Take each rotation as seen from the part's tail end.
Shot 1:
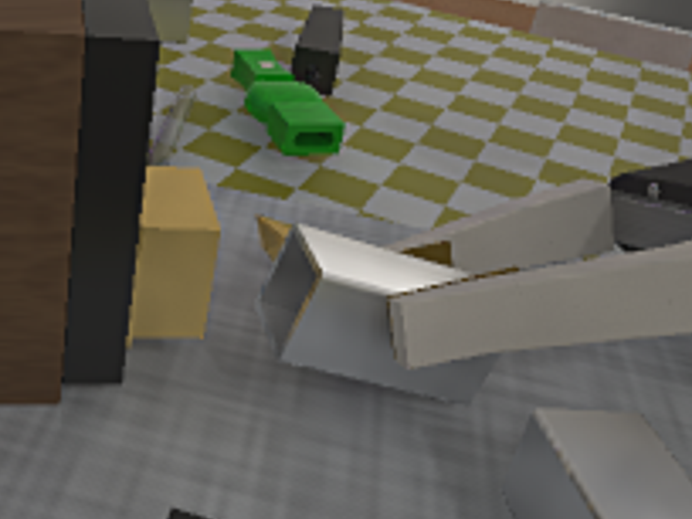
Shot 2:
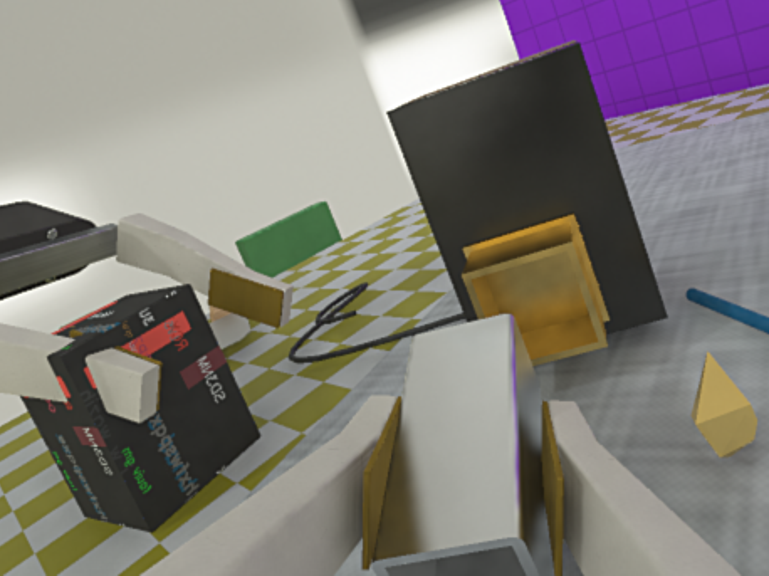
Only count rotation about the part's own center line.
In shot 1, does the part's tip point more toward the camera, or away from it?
Toward

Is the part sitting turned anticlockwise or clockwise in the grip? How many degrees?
Anticlockwise, 18°
